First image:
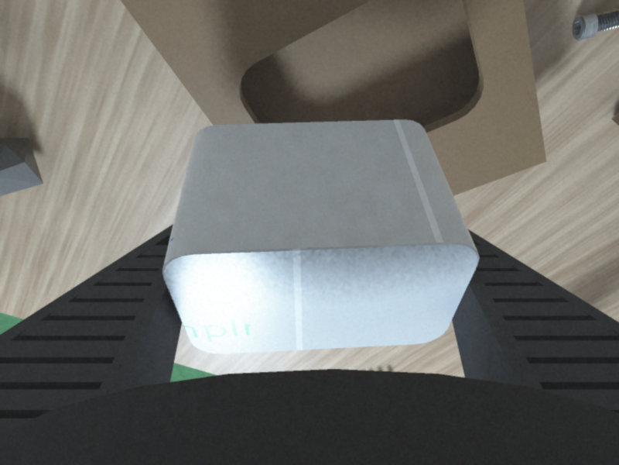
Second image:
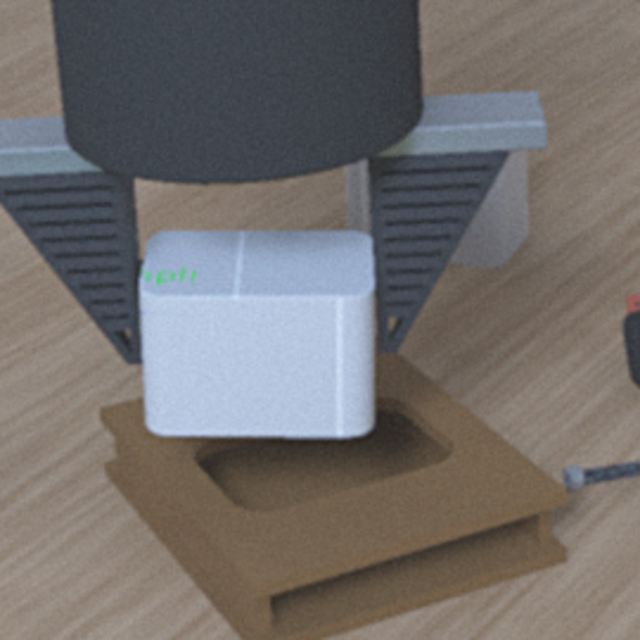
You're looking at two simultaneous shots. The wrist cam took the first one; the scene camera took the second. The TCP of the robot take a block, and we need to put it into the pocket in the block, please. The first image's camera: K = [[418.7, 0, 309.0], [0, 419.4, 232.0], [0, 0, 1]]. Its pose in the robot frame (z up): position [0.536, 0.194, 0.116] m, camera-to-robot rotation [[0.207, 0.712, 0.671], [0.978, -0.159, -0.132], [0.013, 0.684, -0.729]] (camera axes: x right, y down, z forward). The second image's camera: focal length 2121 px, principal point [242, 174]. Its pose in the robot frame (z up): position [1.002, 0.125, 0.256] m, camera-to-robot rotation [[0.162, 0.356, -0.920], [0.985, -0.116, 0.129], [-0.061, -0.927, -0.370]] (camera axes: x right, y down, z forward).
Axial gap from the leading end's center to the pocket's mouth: 20.0 mm
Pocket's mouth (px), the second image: [323, 451]
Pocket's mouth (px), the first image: [361, 93]
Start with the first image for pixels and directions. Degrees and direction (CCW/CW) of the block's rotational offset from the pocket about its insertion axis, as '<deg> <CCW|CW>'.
27 CW
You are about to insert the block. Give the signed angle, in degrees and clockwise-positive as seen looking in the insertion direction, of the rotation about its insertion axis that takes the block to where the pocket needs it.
-27°
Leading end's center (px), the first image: [310, 180]
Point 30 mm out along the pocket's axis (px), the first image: [377, 162]
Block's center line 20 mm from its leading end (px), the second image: [259, 319]
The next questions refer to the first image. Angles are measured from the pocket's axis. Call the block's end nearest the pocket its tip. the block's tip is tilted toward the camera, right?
yes
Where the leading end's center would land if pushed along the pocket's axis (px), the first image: [309, 135]
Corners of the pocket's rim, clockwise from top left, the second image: [182, 448], [391, 390], [467, 455], [247, 519]
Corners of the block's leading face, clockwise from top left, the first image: [187, 125], [431, 118], [406, 223], [212, 230]
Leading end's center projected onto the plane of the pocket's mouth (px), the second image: [266, 478]
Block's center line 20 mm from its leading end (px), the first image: [316, 246]
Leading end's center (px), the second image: [261, 399]
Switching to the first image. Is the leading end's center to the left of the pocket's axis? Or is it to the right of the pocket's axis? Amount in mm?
Left, 14.2 mm
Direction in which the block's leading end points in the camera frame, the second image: [0.02, 0.90, 0.43]
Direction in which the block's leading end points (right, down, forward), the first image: [-0.05, -0.73, 0.68]
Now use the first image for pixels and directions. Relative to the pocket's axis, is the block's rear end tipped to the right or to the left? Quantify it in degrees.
Right, 2 degrees
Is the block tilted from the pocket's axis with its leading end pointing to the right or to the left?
Left
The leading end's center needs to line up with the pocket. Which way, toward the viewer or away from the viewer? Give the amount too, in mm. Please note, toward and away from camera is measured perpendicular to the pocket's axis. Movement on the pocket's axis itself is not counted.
Toward, 9.5 mm
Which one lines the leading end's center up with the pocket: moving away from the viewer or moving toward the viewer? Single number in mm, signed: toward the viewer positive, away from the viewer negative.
9.5
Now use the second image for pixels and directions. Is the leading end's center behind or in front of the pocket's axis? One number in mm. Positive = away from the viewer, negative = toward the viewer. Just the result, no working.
-10.8
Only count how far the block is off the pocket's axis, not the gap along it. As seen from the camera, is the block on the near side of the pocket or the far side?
near
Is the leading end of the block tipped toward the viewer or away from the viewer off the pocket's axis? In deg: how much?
Away, 4 degrees
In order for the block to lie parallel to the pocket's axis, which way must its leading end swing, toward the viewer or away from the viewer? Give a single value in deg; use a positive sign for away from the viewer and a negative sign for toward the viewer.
-4
